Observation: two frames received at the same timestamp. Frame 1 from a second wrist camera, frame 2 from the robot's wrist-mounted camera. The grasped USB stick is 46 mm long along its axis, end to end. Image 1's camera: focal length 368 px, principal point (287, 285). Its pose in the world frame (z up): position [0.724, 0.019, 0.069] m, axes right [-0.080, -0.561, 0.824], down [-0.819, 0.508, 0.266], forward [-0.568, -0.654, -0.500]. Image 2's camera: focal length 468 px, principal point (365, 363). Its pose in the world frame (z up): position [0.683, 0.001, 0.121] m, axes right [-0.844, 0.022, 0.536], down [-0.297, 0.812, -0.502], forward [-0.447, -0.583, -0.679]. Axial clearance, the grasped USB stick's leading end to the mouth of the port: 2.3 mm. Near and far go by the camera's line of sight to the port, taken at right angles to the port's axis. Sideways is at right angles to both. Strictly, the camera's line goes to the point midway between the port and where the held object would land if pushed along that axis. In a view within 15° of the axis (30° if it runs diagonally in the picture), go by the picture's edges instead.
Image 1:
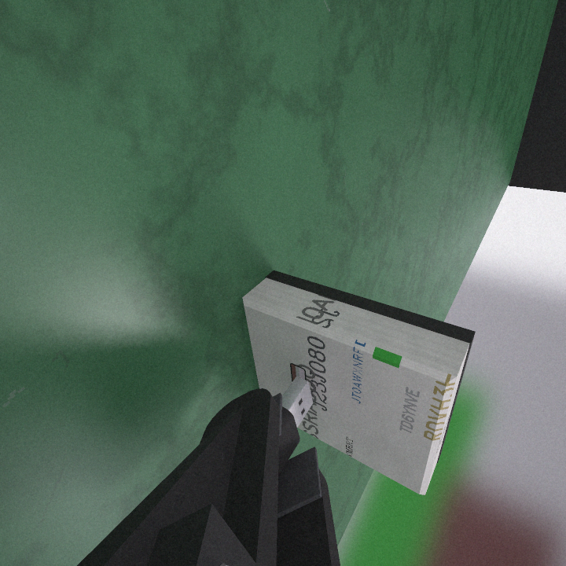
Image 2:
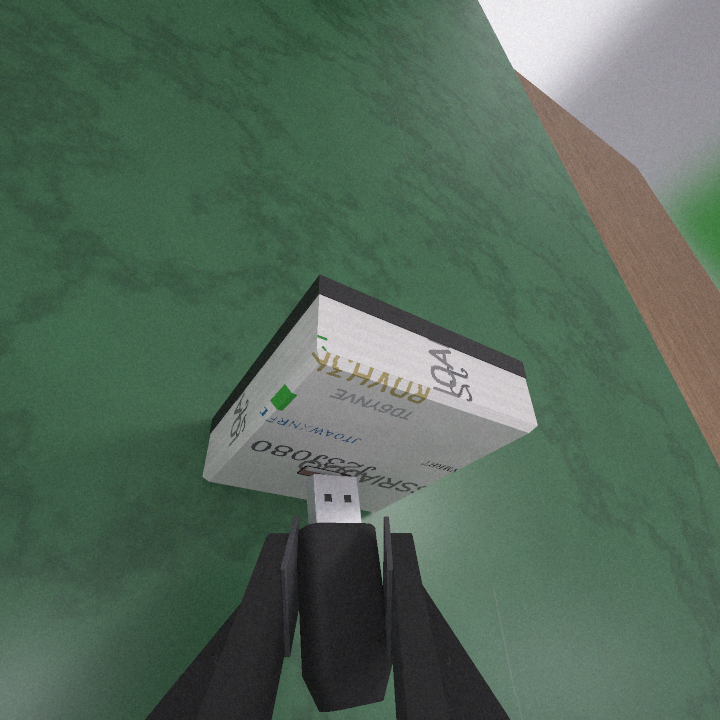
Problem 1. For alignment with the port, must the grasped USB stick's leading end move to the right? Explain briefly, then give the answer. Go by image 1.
Leading end at (305, 389), port at (298, 379)
Gap along the axis ≈ 2.3 mm
Pushed straight in, it lands at (309, 384)
Its miss has a component of 10.8 px to the right
Scale that way ≈ 3.16 px/mm
Offset = 10.8 / 3.16 = 3.4 mm
Answer: No

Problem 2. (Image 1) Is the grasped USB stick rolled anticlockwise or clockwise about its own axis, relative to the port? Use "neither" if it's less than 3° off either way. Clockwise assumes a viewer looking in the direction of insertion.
neither

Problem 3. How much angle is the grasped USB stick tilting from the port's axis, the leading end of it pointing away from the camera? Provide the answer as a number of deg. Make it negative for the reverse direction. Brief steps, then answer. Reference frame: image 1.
If it were straight, the grasped USB stick would be seen about 59° from end-on
It's seen about 65° from end-on
Its back end leans 65 - 59 = 6° further from the camera, so its leading end points nearer to the camera
Answer: -6

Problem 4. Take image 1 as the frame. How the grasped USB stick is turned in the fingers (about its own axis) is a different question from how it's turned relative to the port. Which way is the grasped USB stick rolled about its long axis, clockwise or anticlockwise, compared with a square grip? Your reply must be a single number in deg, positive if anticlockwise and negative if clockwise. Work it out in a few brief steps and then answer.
Across its leading end, its midline runs from (299, 386) to (311, 392)
Square in the fingers, that would run from (300, 389) to (309, 389)
So it's rolled about 32° clockwise
Answer: -32

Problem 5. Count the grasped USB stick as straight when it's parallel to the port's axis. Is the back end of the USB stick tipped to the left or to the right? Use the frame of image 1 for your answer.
right

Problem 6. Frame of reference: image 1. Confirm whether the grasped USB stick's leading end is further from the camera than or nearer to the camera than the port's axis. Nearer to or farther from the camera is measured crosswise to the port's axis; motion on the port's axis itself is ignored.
Nearer

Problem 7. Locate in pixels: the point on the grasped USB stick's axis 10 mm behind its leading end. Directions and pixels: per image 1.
(287, 415)

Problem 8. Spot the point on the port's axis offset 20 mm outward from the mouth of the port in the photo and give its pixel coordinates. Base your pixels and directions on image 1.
(261, 426)

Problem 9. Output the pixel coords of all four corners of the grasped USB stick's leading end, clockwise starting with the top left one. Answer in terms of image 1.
(296, 375), (308, 381), (313, 403), (301, 397)

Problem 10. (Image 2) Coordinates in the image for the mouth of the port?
(324, 474)

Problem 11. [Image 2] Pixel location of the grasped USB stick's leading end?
(331, 478)

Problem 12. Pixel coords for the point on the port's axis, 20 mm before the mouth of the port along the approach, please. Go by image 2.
(322, 557)

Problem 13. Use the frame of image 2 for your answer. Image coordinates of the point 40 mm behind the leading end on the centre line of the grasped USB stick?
(348, 671)

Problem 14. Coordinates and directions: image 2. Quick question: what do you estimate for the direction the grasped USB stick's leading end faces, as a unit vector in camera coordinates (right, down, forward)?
[-0.12, -0.84, 0.52]

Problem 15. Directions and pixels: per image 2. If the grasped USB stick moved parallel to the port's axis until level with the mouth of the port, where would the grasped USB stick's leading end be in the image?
(331, 469)

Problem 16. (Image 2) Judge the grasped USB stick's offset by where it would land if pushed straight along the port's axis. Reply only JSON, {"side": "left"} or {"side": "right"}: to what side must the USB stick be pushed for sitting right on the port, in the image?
{"side": "left"}
